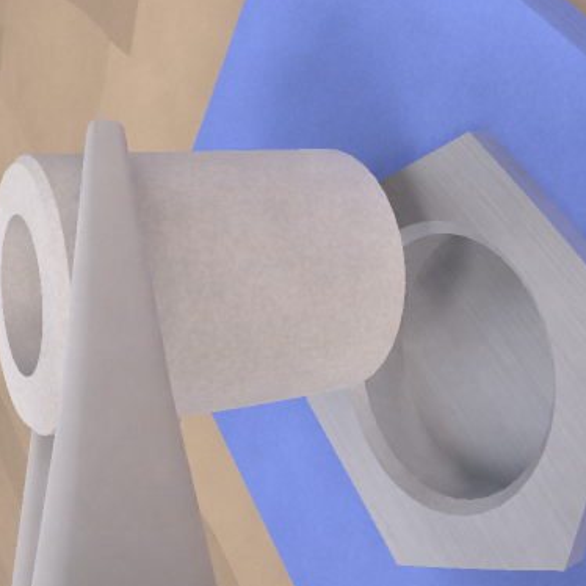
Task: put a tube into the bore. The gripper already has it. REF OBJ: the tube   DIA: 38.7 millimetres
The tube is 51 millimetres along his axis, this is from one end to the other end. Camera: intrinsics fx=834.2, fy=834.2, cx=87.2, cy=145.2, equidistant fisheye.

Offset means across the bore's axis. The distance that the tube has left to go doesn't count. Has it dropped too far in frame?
No
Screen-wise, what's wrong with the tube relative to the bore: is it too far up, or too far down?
It's too far up on the screen.
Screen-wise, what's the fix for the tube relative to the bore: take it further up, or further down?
Take it further down on the screen.
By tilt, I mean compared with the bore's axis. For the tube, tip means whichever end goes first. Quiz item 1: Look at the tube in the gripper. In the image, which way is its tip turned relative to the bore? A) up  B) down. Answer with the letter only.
B
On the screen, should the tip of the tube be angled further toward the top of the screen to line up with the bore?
Yes
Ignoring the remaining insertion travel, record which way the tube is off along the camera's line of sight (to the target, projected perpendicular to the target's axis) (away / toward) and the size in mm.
Away, 14.8 mm
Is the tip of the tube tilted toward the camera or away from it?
toward
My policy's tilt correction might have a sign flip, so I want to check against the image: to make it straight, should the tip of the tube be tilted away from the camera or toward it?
The tip should be tilted away from the camera.
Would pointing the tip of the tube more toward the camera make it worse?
Yes
